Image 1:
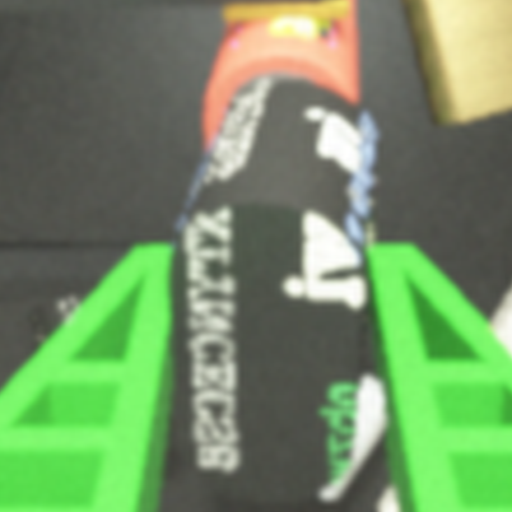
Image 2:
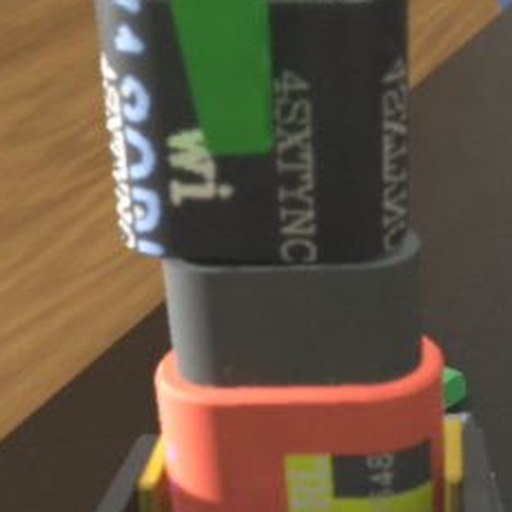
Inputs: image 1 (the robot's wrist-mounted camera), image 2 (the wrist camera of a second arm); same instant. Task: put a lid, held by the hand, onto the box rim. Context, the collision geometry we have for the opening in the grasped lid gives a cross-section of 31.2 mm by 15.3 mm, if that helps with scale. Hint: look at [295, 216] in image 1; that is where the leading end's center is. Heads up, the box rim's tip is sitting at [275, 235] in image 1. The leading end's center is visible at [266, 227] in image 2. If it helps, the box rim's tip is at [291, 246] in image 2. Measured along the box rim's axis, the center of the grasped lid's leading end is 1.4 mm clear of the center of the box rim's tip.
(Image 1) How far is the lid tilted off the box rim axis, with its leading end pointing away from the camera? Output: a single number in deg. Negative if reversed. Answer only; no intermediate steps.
-2.4
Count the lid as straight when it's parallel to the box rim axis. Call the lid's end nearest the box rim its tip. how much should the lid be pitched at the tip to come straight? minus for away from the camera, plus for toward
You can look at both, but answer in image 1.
-2.4°
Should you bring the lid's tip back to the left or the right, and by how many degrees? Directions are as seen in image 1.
The left, 3.8°
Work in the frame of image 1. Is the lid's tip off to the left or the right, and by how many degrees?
The right, 3.8°
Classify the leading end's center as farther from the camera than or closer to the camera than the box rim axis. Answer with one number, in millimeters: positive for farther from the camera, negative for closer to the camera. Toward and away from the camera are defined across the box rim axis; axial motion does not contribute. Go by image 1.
-3
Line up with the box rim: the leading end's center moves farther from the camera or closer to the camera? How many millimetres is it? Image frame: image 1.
farther, 3 mm
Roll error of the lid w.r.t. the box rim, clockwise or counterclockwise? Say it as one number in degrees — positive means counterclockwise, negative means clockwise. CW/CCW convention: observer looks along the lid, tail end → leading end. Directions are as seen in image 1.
0.0
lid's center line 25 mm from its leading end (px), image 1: [269, 336]
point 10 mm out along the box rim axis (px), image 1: [270, 276]
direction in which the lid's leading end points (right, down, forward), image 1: [0.15, -0.48, 0.87]
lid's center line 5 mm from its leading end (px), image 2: [264, 189]
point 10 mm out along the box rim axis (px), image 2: [285, 165]
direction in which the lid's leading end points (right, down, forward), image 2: [-0.02, 0.90, 0.44]
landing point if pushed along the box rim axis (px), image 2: [267, 239]
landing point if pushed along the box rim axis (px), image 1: [296, 211]
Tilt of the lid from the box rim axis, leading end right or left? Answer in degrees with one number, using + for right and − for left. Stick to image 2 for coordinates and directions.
-1.5
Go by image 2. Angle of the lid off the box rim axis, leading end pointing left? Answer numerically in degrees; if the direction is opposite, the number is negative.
1.5
